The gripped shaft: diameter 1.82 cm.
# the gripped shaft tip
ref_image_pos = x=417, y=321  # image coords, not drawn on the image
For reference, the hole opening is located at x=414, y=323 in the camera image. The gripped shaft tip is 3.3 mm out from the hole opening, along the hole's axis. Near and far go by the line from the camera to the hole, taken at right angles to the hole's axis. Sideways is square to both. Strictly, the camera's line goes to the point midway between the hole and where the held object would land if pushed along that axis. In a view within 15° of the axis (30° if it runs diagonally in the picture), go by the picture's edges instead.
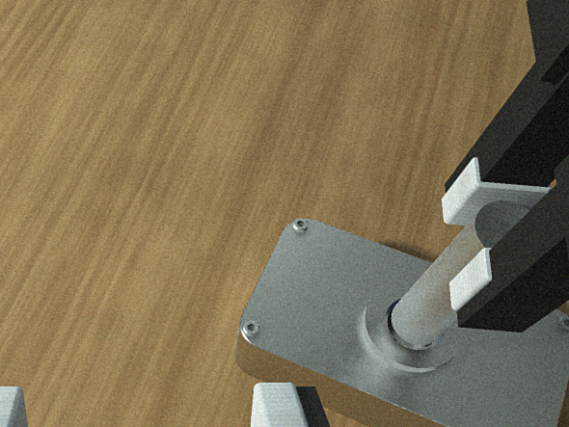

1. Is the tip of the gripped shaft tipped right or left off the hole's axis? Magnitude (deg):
Left, 5°

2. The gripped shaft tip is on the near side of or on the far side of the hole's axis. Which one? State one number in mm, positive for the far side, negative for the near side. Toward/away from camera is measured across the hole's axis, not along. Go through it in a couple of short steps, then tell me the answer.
Tip at x=417, y=321, hole at x=414, y=323
Gap along the axis ≈ 3.3 mm
Pushed straight in, it lands at x=414, y=325
Its miss has a component of 2.3 px to the near side
Scale that way ≈ 2.45 px/mm
Offset = 2.3 / 2.45 = 0.9 mm
Final answer: -0.9

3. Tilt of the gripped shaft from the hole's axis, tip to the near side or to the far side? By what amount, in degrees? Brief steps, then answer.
If it were straight, the gripped shaft would be seen about 33° from end-on
It's seen about 32° from end-on
Its rear end leans 33 - 32 = 1° to the near side, so its tip points to the far side
Final answer: Far side, 1°

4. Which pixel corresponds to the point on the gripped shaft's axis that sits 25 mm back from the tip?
x=448, y=289

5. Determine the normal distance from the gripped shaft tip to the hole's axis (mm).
1.0 mm
